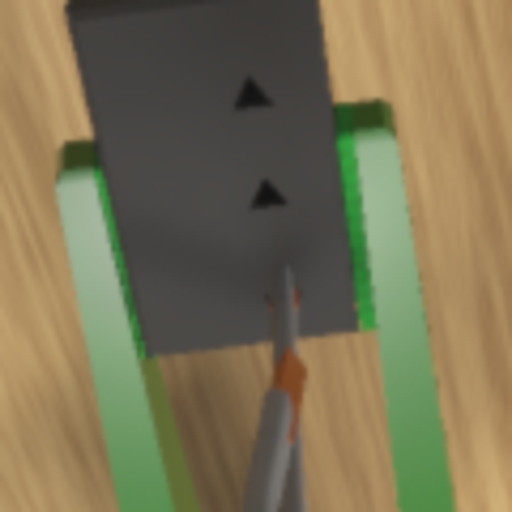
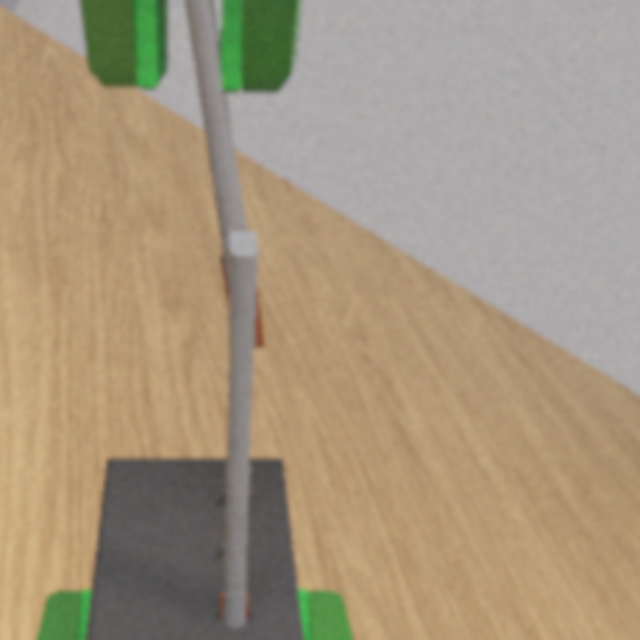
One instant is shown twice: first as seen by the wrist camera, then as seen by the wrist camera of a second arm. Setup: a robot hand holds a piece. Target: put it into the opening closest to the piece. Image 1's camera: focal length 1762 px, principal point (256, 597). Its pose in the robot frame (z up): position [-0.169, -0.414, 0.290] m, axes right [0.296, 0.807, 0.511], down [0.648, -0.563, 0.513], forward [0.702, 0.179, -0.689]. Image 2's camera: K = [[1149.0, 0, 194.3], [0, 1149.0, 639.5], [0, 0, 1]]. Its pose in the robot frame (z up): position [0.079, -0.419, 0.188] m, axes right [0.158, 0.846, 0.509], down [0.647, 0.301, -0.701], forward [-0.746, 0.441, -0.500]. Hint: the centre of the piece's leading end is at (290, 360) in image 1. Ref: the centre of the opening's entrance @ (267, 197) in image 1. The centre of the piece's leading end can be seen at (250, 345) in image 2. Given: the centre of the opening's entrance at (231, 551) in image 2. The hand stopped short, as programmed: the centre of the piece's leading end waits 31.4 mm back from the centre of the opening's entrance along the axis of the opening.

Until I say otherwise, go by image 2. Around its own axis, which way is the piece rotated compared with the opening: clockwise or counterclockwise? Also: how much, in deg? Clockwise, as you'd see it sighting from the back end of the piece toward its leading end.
Unclear from this view: probably between 35° clockwise and 1° counterclockwise. A closer look or another angle would help.
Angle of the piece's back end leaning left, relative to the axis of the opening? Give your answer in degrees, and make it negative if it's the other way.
+9
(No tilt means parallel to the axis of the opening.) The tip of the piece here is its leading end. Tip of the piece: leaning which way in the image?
Right
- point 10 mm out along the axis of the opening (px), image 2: (232, 490)
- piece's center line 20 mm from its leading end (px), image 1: (264, 486)
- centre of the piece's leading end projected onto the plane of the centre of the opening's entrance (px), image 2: (243, 554)
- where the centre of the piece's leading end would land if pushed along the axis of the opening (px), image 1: (282, 201)
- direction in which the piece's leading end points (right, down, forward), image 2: [0.17, 0.75, 0.64]
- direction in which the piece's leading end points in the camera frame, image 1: [0.14, -0.73, 0.67]
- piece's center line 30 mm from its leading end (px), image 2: (212, 88)
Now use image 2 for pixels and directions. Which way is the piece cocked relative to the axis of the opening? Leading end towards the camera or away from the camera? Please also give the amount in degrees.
away, 1°
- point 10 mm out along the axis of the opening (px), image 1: (269, 243)
